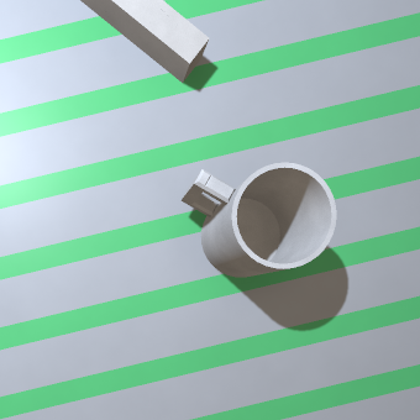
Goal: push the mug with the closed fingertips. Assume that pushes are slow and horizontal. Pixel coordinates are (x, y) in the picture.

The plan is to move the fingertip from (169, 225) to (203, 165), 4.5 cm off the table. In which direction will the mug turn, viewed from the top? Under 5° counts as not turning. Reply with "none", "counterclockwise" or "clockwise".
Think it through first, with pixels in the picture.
In the picture, it goes mostly up.
The center of mass is at (250, 225). Projected to the push's height, it's at (256, 222).
The push's line passes left of the center of mass.
Pushing up, left of the center of mass, turns it clockwise.
Answer: clockwise
